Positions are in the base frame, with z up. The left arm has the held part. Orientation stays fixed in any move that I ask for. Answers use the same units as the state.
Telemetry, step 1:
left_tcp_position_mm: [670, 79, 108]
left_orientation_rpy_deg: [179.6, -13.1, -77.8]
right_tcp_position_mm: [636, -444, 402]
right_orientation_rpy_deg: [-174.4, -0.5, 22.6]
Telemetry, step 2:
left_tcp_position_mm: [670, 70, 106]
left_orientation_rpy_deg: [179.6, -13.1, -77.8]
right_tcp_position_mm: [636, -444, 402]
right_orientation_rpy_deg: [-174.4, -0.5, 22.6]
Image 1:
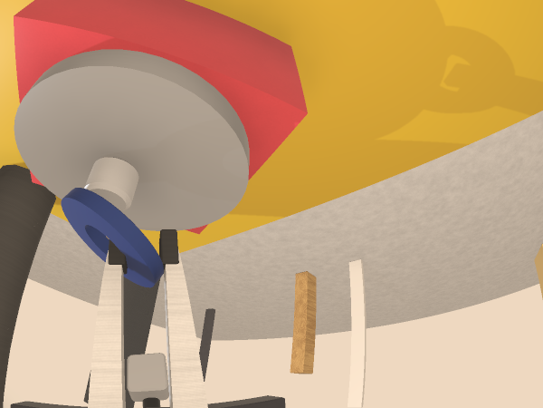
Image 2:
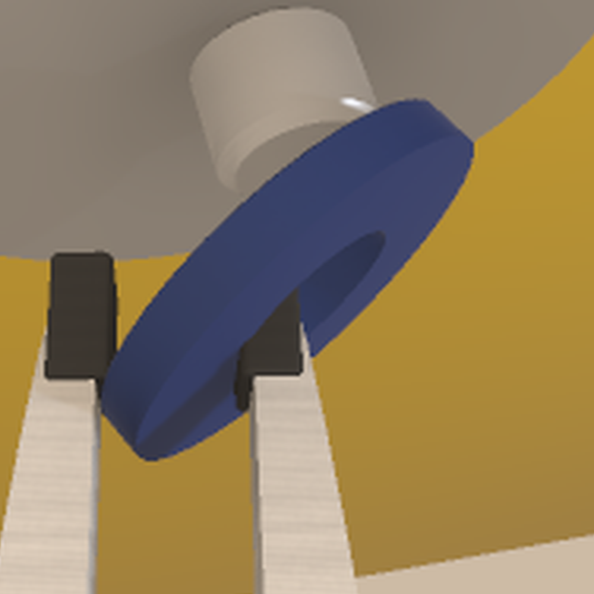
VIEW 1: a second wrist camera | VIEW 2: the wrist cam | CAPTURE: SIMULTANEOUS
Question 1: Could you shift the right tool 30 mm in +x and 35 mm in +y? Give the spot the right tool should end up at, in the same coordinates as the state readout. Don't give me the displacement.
[666, -409, 402]

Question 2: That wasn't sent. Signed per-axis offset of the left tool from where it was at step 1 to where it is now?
[0, -9, -2]
